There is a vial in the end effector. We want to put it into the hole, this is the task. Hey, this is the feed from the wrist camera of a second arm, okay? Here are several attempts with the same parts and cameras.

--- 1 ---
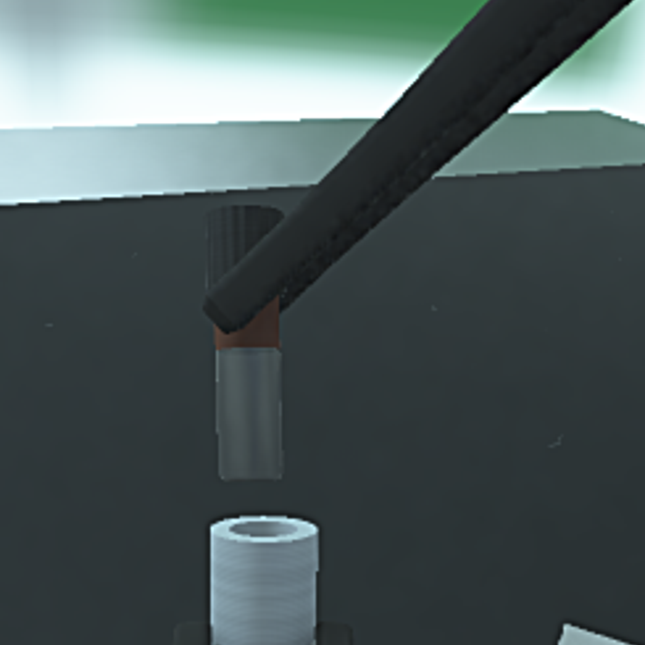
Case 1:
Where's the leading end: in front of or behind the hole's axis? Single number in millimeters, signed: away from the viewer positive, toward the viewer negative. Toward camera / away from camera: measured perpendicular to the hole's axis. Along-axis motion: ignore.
-14.7
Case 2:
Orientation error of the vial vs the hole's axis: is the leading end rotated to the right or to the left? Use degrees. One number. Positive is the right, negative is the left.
2
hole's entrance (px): (263, 528)

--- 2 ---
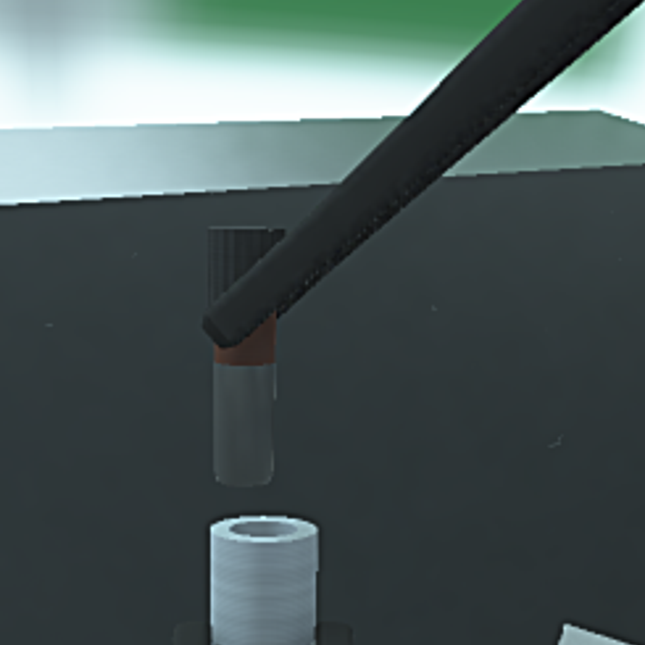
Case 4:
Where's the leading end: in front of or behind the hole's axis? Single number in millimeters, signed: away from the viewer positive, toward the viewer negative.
-3.2
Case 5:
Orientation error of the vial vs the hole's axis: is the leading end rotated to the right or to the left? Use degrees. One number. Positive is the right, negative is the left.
-1
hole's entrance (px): (263, 528)

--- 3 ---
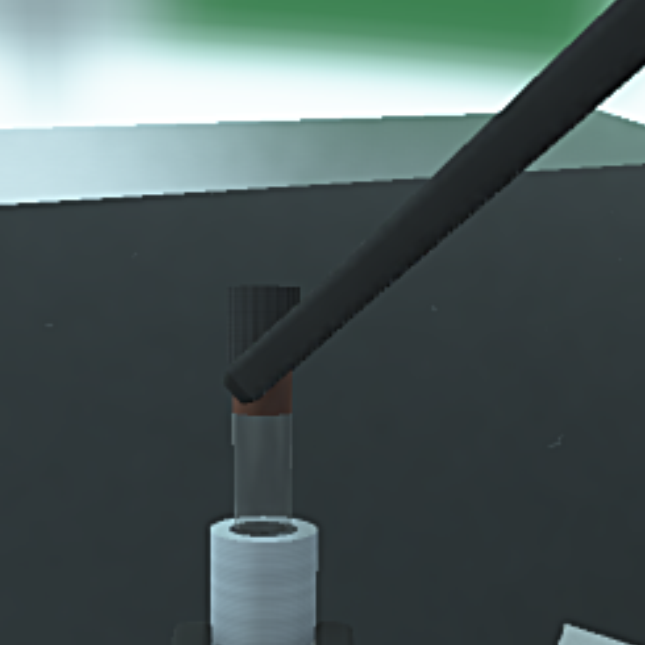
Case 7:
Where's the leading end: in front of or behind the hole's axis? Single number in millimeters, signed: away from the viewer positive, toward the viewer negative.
0.0
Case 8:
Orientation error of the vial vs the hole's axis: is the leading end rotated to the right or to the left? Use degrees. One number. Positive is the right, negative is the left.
0
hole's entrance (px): (263, 528)

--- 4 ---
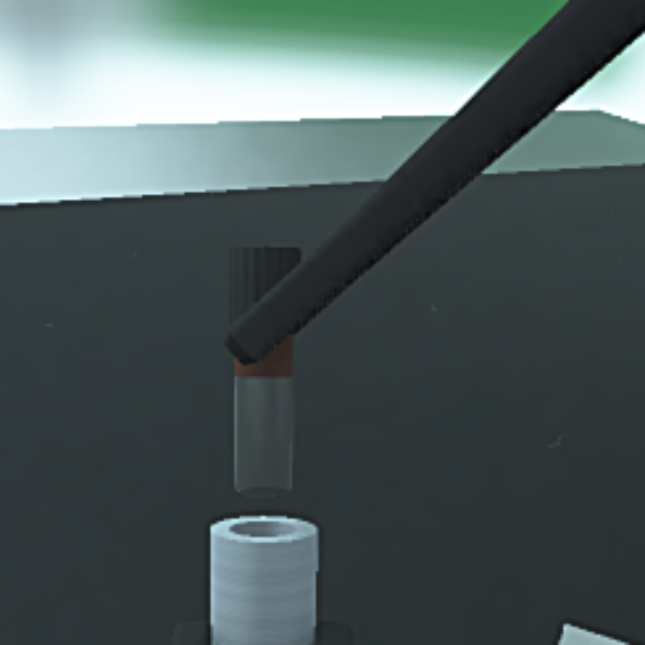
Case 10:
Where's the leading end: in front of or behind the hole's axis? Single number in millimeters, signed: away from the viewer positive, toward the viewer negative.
0.0
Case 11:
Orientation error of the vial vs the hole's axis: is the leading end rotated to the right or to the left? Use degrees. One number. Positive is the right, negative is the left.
0
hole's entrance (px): (263, 528)

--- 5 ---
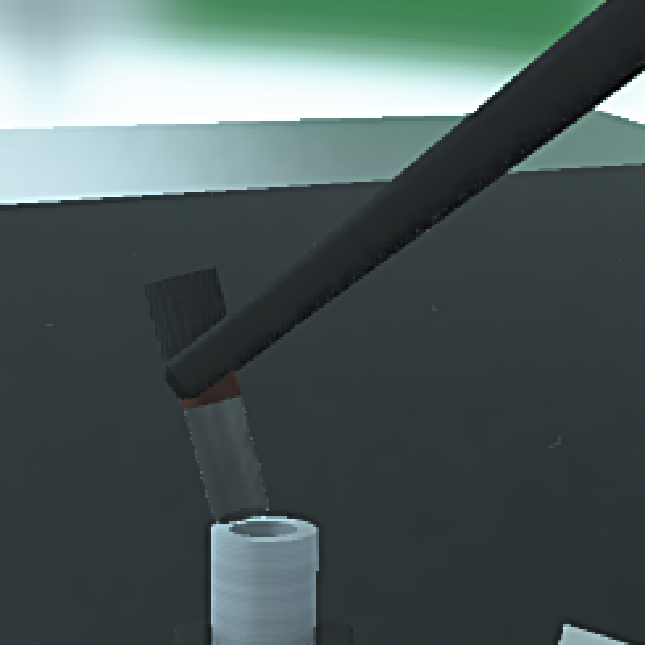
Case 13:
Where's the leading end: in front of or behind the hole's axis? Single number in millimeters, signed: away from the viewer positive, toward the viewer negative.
-2.2
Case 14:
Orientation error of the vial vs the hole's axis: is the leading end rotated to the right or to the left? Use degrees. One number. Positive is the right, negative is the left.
14
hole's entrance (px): (263, 528)

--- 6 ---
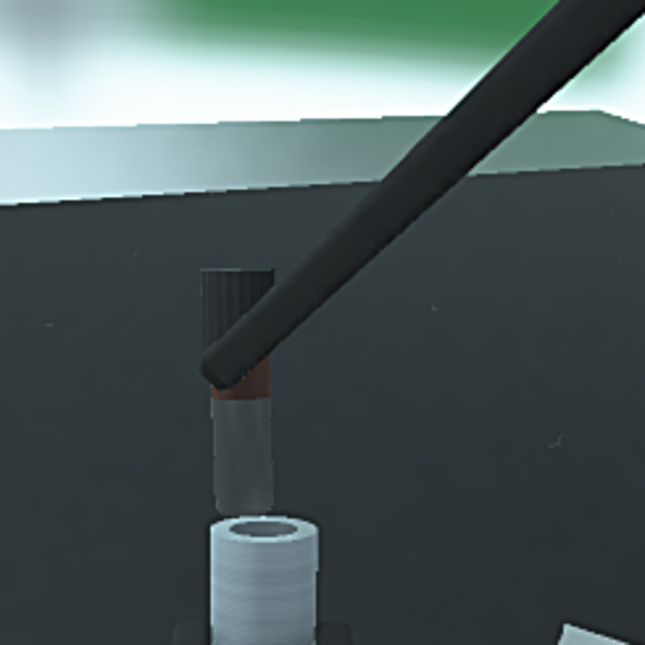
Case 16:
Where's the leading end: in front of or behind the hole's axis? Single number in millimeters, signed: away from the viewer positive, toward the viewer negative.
1.1
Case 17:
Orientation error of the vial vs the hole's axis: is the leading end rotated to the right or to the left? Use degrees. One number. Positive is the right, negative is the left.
1
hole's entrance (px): (263, 528)
